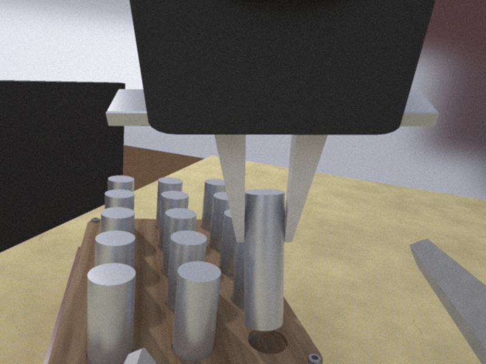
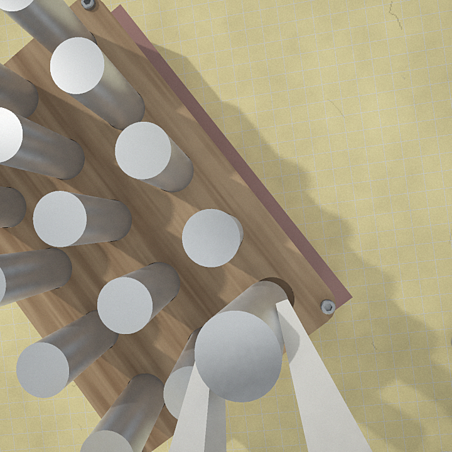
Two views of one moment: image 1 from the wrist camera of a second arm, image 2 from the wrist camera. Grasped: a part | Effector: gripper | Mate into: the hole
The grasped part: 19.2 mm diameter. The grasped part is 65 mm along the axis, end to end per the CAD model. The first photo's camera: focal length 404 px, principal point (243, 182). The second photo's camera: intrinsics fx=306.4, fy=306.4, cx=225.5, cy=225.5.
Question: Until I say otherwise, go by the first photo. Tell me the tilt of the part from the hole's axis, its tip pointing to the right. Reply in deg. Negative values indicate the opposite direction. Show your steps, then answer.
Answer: Tip at (263, 321)
50 mm back along its center line: (264, 222)
If it were straight, that would be at (276, 226)
The difference has a component of 12.7 px to the left
At about 2.14 px/mm, that's 12.7 / 2.14 = 5.9 mm
Its back end leans asin(5.9 / 50) = 7° that way, so its tip points to the right
So: 7
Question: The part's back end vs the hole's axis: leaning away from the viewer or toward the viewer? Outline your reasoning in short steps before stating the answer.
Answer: Tip at (263, 321)
50 mm back along its center line: (264, 222)
If it were straight, that would be at (276, 226)
The difference has a component of 4.3 px away from the viewer
At about 0.75 px/mm, that's 4.3 / 0.75 = 5.7 mm
Its back end leans asin(5.7 / 50) = 7° that way, so its tip points toward the viewer
So: away
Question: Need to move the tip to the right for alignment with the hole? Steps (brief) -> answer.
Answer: Tip at (263, 321), hole at (267, 340)
Gap along the axis ≈ 9.5 mm
Pushed straight in, it lands at (261, 337)
Its miss has a component of 6.7 px to the left
Scale that way ≈ 2.02 px/mm
Offset = 6.7 / 2.02 = 3.3 mm
So: yes
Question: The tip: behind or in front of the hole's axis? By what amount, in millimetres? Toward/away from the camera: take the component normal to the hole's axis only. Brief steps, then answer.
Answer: The first photo: tip at (263, 321), hole at (267, 340)
The second photo: tip at (265, 303), hole at (272, 299)
Let g be the gap along the axis, d the offset away from the first photo's camera, and s the offset to the right in the first photo
s ≈ -3.3 mm
In the first photo it looks 8.4 mm out along the axis: 0.81 g + 0.58 d + 0.01 s = 8.4
In the second photo it looks 1.2 mm out along the axis: 0.24 g - 0.97 d + 0.02 s = 1.2
Solving: g = 9.6 mm, d = 1.1 mm
So: behind, 1.1 mm
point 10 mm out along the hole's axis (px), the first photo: (270, 323)
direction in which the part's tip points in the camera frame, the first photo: [0.00, 0.99, 0.13]
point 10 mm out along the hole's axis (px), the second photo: (273, 304)
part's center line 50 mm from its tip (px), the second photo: (247, 336)
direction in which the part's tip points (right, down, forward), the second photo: [0.22, 0.07, 0.97]
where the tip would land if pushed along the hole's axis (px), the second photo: (264, 298)
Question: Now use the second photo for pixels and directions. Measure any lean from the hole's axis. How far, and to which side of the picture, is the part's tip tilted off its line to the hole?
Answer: 8° to the right
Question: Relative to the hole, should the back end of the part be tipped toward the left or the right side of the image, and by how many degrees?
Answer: Toward the right side, 8 degrees
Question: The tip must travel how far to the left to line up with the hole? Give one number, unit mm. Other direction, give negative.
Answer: -3.5
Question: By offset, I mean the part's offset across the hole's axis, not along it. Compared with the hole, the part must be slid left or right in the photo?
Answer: Right
